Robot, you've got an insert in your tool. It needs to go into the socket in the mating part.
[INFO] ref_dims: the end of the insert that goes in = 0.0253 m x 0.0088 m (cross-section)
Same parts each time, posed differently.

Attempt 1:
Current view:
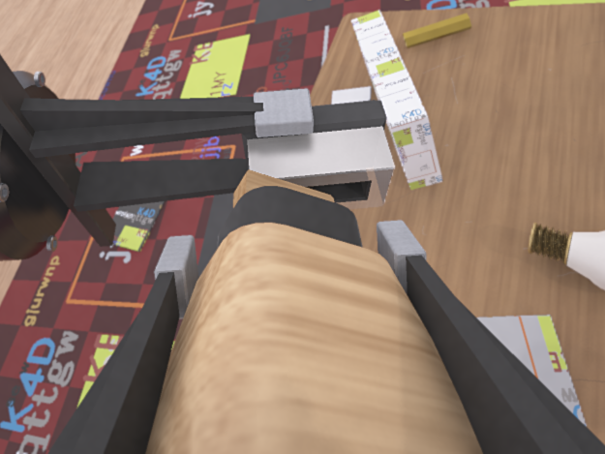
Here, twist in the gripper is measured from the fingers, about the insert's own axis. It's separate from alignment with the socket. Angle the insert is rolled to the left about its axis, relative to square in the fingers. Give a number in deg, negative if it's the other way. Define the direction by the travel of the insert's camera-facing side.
-28
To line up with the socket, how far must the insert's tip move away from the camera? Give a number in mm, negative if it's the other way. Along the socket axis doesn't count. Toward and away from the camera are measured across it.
10
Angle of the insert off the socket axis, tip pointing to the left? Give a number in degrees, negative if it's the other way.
-2
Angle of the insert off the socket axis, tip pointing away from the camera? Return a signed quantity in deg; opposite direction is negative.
14

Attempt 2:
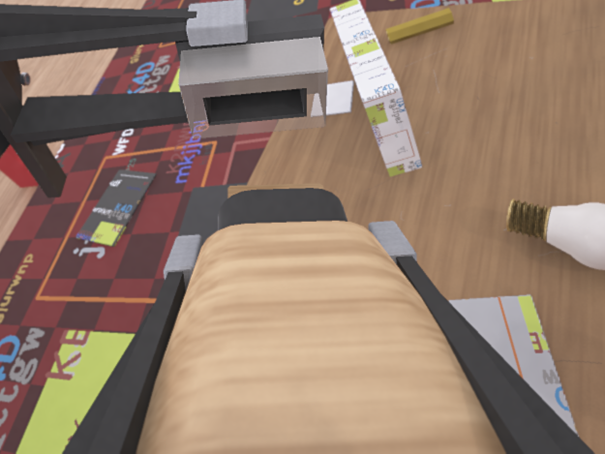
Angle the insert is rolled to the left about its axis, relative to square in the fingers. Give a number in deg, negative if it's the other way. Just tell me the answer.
-6
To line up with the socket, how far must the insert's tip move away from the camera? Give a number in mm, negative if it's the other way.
-16
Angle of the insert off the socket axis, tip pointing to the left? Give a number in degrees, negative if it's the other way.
2
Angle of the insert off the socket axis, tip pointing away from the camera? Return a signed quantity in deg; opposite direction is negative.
14

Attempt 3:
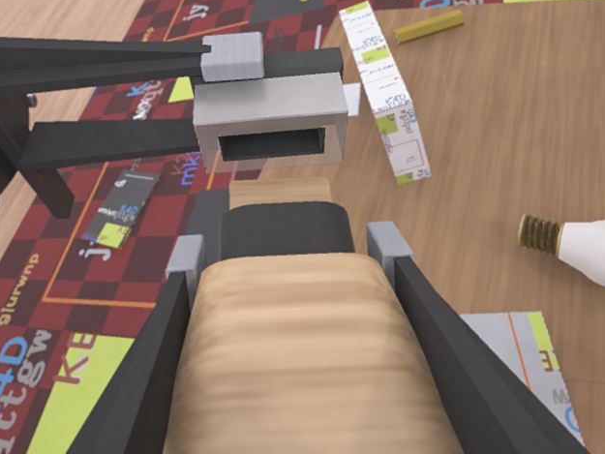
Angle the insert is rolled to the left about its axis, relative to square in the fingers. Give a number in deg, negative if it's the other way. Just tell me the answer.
-4
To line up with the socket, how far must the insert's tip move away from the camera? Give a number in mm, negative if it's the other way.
-7
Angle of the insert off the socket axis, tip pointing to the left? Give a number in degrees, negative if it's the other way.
0
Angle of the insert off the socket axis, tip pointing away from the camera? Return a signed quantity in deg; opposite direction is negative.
0

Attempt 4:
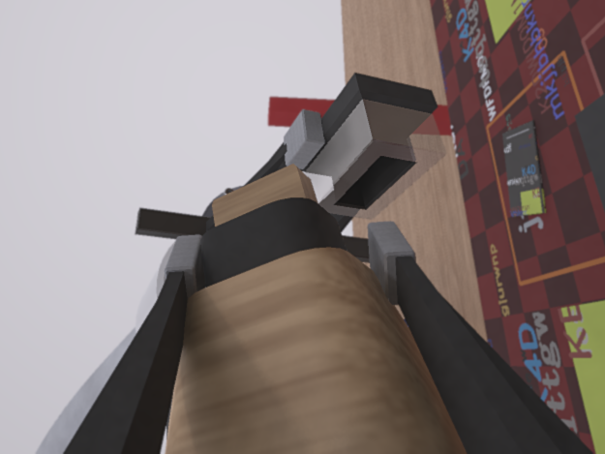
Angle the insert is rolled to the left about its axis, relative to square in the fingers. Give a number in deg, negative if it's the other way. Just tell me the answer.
25
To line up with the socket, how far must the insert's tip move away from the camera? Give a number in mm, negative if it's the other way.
16
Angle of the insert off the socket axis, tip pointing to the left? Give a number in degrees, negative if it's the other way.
9
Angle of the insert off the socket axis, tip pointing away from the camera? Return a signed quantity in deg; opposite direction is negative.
-3

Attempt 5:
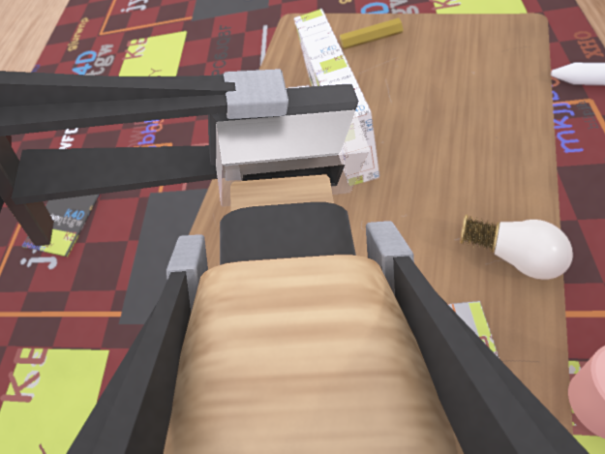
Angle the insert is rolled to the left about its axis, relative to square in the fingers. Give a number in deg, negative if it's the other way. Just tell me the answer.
0
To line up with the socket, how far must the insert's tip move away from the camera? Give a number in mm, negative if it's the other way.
4
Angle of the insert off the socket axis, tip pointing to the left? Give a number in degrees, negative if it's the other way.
-6
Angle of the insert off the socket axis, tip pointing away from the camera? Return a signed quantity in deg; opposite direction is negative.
2

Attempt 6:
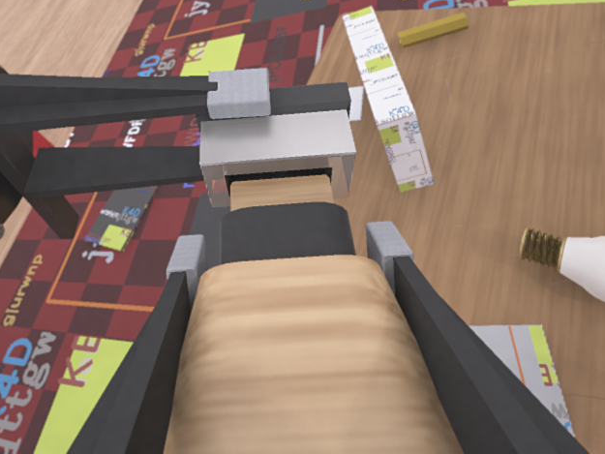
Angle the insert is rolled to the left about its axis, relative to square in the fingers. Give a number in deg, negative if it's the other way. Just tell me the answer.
0
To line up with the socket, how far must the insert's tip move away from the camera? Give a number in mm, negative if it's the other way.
0
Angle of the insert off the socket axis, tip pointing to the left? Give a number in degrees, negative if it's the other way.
0
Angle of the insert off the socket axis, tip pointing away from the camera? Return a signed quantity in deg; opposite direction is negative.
0

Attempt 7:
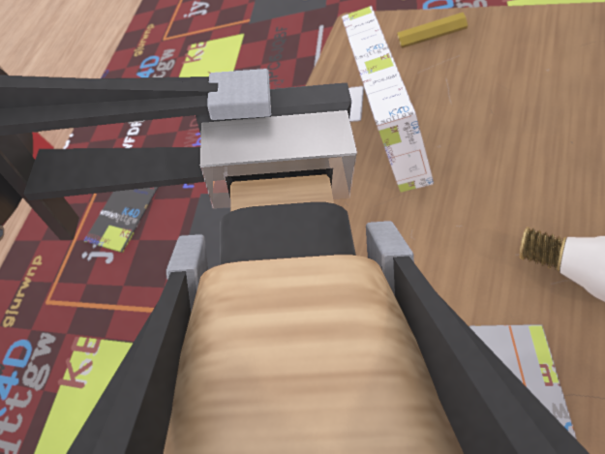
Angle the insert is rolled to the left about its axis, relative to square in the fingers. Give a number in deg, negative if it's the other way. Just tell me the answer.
0
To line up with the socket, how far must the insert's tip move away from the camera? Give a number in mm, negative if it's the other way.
0
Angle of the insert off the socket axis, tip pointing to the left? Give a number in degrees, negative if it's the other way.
0
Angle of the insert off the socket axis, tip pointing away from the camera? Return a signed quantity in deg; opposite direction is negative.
0

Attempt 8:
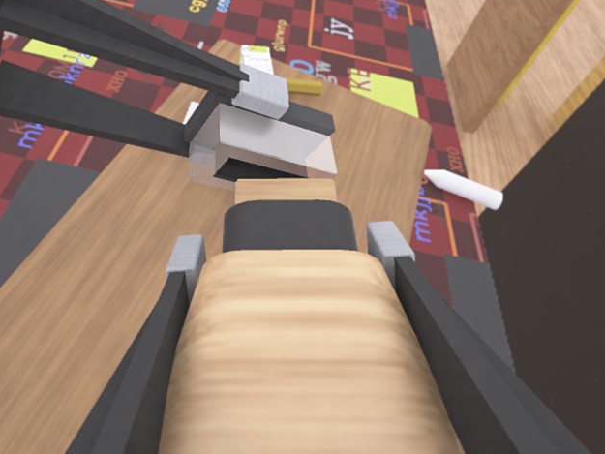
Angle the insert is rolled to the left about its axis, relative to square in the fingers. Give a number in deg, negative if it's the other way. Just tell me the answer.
-4
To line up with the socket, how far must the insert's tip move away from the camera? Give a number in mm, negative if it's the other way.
12
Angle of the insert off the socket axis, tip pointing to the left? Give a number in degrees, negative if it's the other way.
-2
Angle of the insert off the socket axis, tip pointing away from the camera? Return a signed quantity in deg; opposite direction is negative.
4
